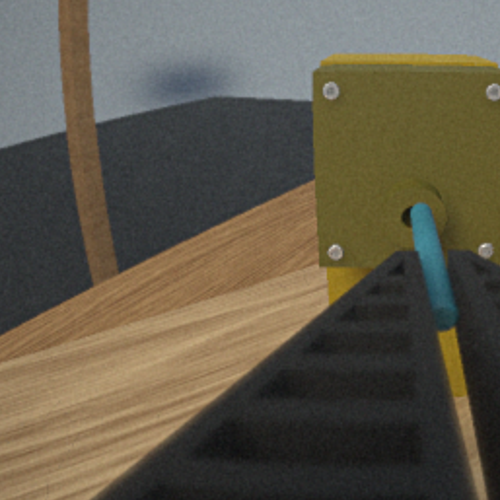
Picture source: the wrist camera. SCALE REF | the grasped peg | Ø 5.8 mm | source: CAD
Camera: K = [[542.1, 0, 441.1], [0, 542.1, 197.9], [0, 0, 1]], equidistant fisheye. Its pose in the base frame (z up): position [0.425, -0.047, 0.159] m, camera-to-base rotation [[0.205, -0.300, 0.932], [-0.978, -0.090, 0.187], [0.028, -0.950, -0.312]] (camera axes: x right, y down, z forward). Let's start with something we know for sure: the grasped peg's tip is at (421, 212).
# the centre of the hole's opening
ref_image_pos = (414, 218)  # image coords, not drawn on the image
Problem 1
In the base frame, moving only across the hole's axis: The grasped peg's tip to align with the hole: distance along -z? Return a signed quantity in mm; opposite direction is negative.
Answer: 3.7
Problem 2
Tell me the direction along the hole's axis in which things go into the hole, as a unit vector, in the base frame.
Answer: [0.95, 0.30, 0.00]
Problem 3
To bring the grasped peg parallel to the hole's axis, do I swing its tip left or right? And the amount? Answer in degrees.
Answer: 0°
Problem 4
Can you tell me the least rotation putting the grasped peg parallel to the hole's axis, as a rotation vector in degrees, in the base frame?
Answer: [1, -3, 0]
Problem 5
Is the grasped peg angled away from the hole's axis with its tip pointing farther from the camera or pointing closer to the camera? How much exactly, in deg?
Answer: Farther, 3°
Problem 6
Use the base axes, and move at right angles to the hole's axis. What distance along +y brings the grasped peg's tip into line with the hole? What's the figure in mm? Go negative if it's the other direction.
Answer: 1.5
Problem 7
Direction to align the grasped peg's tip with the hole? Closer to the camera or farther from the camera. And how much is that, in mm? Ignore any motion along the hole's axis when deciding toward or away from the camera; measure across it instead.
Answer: Farther, 3.4 mm
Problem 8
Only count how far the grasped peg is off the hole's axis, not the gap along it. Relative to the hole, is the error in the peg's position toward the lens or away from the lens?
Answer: Toward the lens
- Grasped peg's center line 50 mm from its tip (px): (436, 291)
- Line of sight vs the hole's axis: 21°
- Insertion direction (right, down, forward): [-0.10, -0.31, 0.94]
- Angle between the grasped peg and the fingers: 0°
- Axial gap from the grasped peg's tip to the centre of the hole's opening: 5.5 mm
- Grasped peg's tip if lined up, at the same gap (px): (415, 225)
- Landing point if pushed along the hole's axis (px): (419, 206)
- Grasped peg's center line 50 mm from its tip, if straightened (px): (438, 303)
